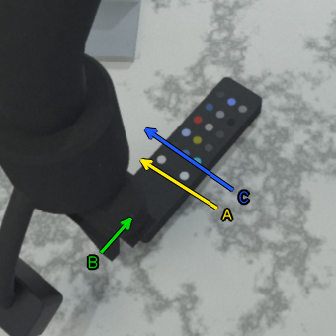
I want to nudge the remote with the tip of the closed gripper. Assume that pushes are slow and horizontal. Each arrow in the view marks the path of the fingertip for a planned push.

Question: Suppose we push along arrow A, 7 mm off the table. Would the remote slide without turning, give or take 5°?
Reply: No.
